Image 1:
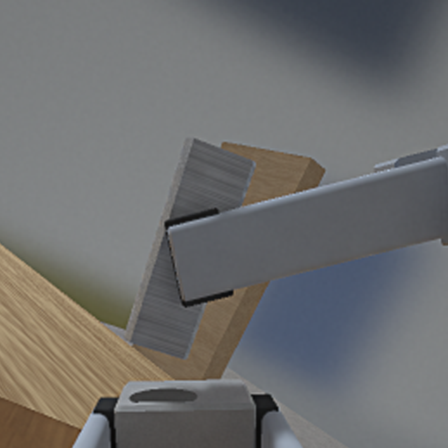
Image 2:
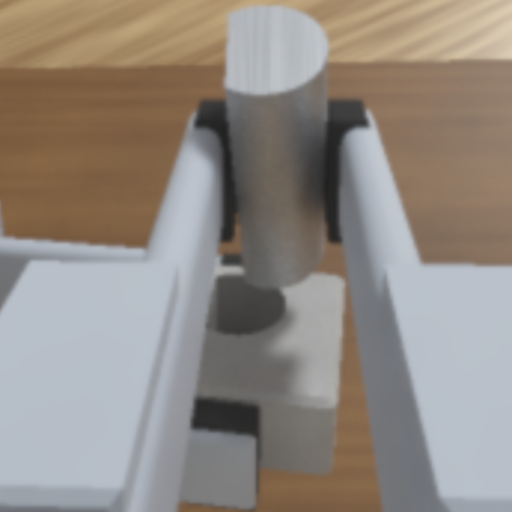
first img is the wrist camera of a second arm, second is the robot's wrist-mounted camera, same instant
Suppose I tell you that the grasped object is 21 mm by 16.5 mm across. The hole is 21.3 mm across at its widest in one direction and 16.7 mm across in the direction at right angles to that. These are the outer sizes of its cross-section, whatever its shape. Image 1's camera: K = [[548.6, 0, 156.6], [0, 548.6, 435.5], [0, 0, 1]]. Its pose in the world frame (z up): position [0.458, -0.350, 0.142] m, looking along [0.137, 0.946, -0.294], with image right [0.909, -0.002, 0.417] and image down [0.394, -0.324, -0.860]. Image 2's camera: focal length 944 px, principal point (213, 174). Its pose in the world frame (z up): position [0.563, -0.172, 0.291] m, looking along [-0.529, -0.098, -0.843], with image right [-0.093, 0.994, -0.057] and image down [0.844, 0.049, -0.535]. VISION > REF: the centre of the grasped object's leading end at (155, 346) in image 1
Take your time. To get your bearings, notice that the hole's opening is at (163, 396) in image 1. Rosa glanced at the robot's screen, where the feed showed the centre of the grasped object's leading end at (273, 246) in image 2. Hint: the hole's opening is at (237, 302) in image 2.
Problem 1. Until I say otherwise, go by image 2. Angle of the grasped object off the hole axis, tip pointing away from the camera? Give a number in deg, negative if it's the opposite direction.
20
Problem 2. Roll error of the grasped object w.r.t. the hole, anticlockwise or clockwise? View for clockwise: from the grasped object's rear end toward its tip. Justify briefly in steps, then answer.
Across its tip, its midline runs from (234, 247) to (313, 246)
Matched to the hole, that would run from (234, 244) to (313, 249)
So it's rolled about 6° anticlockwise
Final answer: anticlockwise
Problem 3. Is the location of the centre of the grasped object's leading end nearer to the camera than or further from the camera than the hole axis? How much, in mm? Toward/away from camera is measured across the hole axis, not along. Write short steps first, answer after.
Image 2: tip at (273, 246), hole at (237, 302)
Image 1: tip at (155, 346), hole at (163, 396)
Let g be the gap along the axis, d the offset away from image 2's camera, and s the offset to the right in image 2
s ≈ 7.5 mm
In image 2 it looks 11.8 mm out along the axis: 0.78 g + 0.63 d - 0.01 s = 11.8
In image 1 it looks -1.9 mm across the axis (right is positive): -1.0 d - 0.07 s = -1.9
Solving: g = 14.1 mm, d = 1.4 mm
Final answer: further, 1.4 mm
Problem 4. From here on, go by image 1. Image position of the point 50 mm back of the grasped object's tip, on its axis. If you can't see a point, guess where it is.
(211, 179)
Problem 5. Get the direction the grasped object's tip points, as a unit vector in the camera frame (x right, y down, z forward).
[-0.31, 0.89, 0.34]
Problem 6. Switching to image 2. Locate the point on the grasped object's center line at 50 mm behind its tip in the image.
(265, 79)
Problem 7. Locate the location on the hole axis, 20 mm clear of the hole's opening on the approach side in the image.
(237, 227)
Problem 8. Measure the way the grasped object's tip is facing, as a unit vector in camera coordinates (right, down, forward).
[0.08, 0.63, 0.78]
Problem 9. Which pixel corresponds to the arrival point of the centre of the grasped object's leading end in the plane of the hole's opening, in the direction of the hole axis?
(272, 299)
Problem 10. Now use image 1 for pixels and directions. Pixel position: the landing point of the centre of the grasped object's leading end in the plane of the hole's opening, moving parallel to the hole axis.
(157, 391)
